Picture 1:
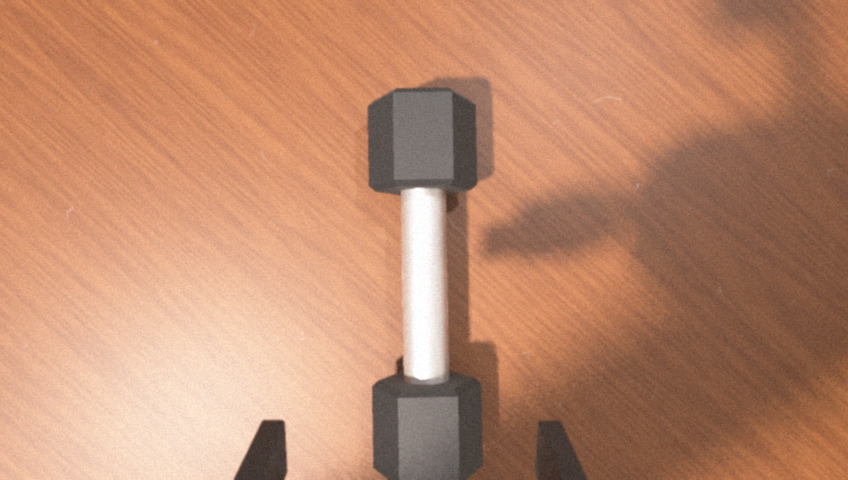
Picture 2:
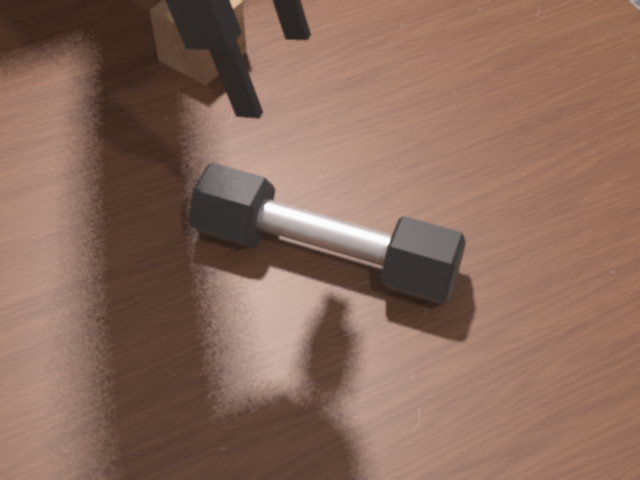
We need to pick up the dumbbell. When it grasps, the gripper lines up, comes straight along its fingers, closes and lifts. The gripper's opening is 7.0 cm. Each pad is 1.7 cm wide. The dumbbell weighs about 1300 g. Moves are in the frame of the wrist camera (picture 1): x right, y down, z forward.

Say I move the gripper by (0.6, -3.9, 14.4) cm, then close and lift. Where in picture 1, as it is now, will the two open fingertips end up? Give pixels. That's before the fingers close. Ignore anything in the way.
(364, 274) and (493, 275)

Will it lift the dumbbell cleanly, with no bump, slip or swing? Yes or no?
Yes
